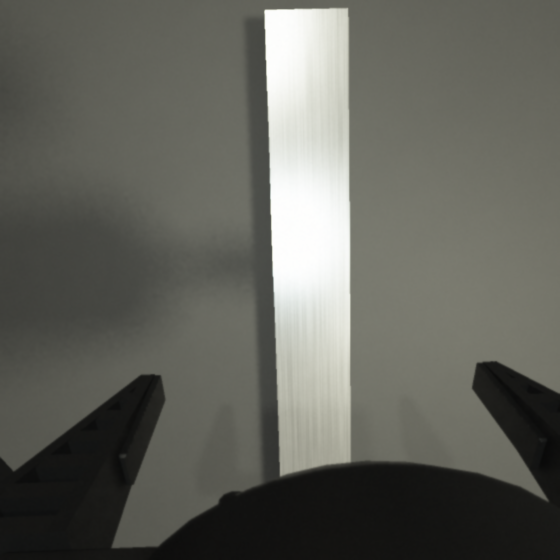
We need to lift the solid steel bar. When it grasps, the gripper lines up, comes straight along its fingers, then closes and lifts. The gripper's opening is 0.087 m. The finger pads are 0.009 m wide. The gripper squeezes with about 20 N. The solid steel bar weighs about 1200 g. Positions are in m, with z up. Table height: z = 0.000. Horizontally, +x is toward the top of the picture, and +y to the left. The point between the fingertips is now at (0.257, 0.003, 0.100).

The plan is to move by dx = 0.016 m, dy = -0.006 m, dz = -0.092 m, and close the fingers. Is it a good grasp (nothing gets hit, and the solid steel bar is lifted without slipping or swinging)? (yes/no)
yes
